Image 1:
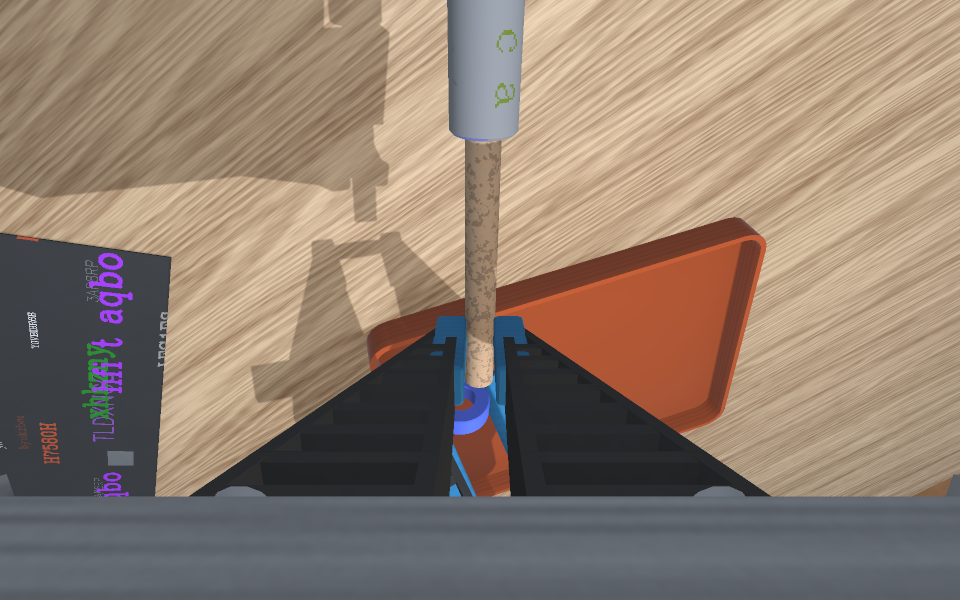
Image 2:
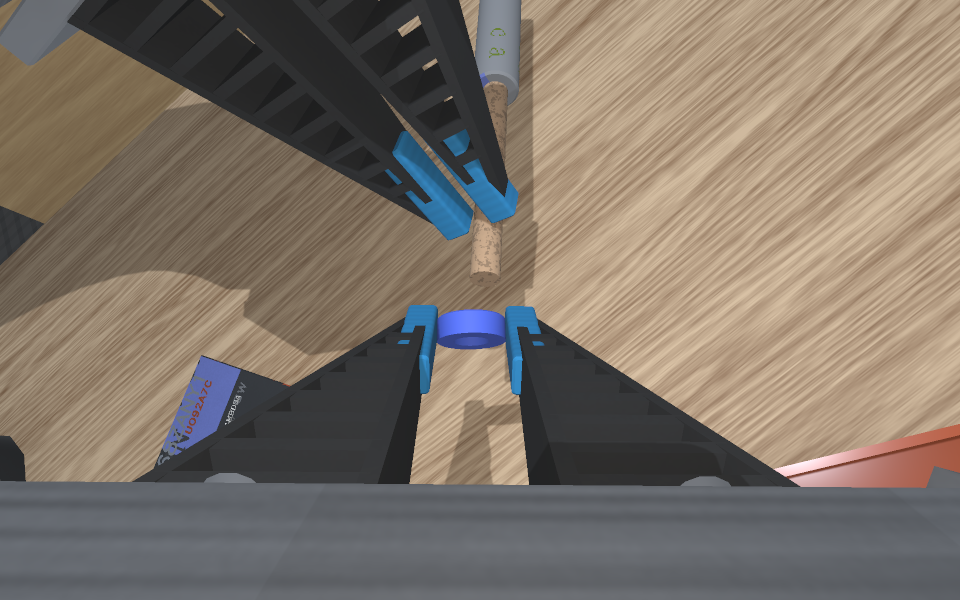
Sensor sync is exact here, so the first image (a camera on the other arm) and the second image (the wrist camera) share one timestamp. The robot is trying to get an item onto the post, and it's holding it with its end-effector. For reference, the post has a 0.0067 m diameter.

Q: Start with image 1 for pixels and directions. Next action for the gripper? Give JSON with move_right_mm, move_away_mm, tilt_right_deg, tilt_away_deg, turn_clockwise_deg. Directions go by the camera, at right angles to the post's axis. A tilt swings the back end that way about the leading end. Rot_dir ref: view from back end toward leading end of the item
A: {"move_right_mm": 4.5, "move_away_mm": -1.9, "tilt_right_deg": 2, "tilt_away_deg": -10, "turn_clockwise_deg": 0}

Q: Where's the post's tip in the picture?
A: x=478, y=378

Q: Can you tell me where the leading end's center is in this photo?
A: x=460, y=397

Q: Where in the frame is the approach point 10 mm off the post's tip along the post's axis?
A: x=478, y=409

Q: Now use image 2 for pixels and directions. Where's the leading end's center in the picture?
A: x=471, y=319

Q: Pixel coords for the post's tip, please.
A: x=484, y=279

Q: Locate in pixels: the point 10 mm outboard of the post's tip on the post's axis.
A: x=482, y=320

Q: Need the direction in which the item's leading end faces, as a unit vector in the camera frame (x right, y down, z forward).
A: [-0.03, -0.95, 0.32]

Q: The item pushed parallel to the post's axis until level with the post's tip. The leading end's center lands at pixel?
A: x=473, y=287

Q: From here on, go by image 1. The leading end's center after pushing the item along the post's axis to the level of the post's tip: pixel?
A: x=460, y=373

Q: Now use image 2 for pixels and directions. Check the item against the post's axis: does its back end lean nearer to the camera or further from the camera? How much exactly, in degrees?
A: further, 9.5 deg

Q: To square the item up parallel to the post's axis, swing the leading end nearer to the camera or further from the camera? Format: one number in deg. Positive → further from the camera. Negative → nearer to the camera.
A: 9.5

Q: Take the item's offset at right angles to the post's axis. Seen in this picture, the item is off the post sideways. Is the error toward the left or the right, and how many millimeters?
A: Toward the left, 2.5 mm

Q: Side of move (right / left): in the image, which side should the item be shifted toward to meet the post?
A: Right
